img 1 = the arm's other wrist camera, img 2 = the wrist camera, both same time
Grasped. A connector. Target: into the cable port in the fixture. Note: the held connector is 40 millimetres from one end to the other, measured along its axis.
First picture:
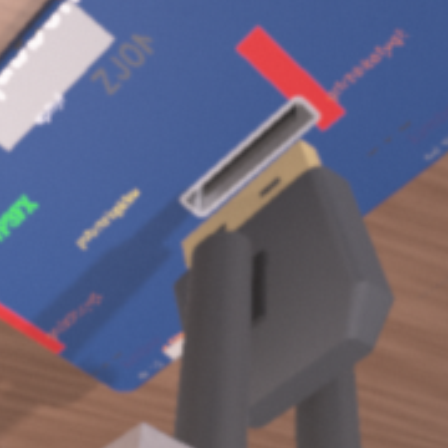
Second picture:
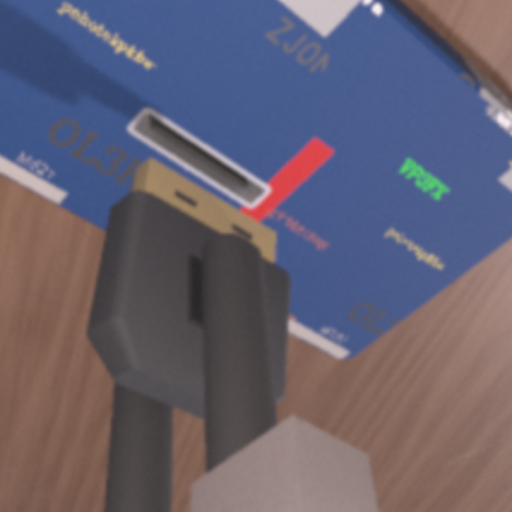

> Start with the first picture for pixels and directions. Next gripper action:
Tilt the connector's rear end 13° to the left and 12° toward the viewer, pivoting on its leading end. Then guide it straight in.
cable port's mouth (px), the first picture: (247, 159)
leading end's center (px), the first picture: (245, 196)
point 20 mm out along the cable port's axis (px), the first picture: (245, 220)
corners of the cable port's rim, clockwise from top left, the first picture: (184, 199), (298, 99), (315, 116), (201, 213)
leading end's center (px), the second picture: (209, 200)
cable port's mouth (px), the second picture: (201, 160)
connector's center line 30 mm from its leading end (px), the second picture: (192, 345)
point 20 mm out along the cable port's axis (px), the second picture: (213, 227)
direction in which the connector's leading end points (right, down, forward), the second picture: [0.11, -0.85, 0.51]
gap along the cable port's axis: 12.7 mm
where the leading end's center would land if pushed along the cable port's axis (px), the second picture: (202, 160)
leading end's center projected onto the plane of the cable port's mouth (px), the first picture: (247, 159)
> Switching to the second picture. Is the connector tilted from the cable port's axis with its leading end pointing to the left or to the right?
right
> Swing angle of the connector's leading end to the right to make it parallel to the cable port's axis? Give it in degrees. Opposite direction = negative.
-13
